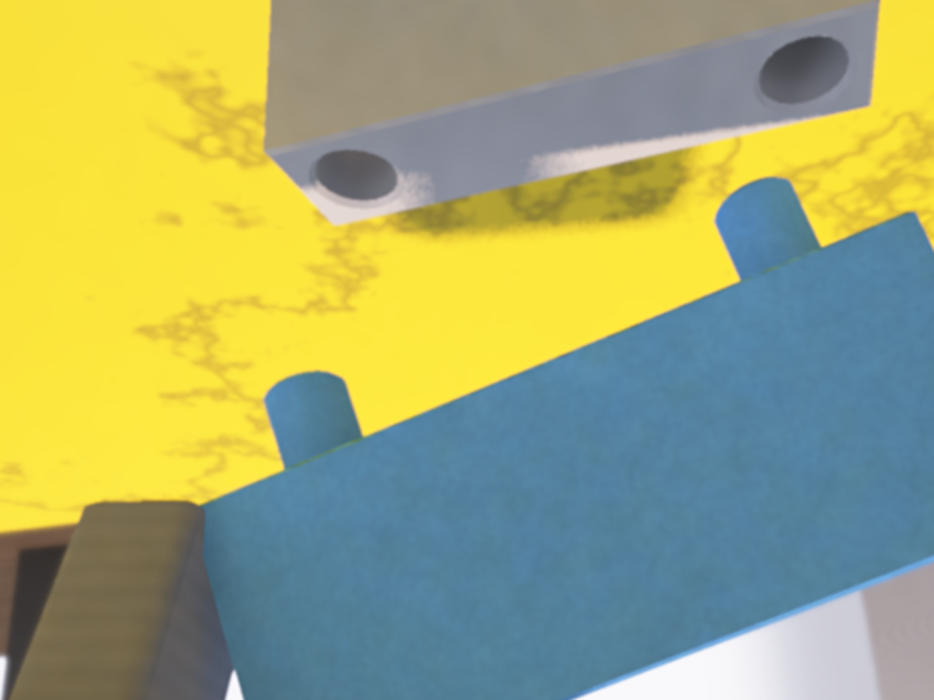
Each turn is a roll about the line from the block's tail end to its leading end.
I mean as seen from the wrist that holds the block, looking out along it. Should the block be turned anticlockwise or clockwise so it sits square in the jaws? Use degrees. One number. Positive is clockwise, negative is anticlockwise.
6
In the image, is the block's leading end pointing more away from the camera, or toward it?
Away
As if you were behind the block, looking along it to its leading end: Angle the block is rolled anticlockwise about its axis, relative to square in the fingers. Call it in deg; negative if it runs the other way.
6
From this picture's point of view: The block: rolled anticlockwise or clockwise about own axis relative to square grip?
Anticlockwise
